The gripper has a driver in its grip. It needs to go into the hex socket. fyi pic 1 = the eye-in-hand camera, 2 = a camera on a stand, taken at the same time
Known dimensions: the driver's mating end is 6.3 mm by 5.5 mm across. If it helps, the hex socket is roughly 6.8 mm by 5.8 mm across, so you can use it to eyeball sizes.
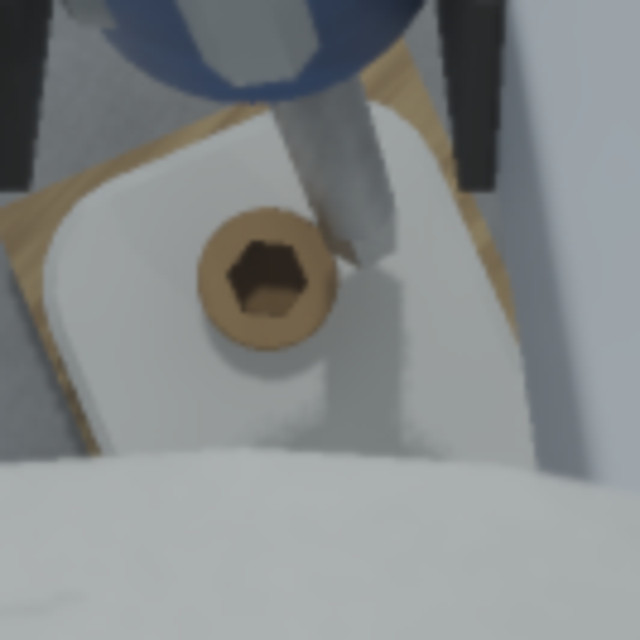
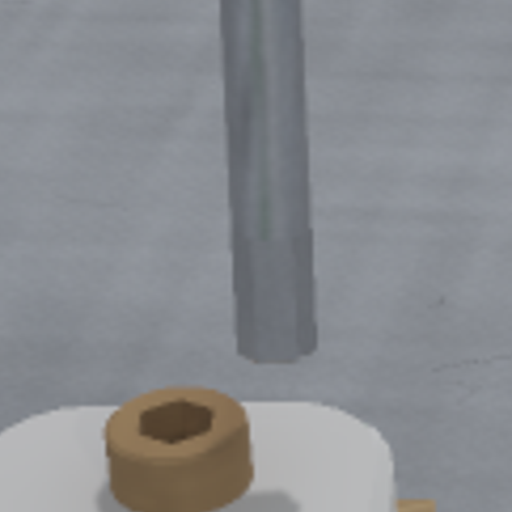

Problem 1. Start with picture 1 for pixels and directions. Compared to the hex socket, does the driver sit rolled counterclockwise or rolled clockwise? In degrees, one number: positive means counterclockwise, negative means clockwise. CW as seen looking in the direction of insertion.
-23.5
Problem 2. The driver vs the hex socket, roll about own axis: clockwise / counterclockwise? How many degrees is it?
clockwise, 23.5°
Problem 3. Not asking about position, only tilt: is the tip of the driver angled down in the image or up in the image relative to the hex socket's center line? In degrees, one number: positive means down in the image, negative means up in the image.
13.9
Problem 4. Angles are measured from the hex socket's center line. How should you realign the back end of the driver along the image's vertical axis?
Tilt it down
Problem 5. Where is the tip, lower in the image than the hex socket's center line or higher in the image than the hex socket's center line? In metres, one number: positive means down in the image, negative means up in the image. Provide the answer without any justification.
-0.0037
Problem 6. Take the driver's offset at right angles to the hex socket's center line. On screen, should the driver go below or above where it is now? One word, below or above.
below
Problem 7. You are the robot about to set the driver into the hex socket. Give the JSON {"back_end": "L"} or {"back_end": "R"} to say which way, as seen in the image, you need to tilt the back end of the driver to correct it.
{"back_end": "R"}
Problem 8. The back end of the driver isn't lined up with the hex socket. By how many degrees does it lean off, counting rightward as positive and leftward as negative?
-5.3°
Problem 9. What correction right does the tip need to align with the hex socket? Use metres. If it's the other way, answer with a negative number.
-0.0076
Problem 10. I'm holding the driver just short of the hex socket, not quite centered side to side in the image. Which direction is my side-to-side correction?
Leftward.
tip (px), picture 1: [362, 232]
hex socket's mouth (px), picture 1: [267, 279]
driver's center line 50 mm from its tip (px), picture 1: [295, 35]
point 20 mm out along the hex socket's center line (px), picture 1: [260, 284]
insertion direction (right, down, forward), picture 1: [0.03, 0.14, 0.99]
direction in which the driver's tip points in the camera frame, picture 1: [0.12, 0.37, 0.92]
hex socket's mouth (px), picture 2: [175, 421]
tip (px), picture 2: [277, 355]
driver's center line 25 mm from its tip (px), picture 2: [262, 39]
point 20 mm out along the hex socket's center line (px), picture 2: [150, 197]
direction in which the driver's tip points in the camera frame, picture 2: [0.05, 0.98, 0.20]
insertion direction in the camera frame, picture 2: [0.09, 0.89, 0.44]
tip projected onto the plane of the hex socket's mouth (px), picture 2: [282, 416]
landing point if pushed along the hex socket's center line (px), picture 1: [362, 232]
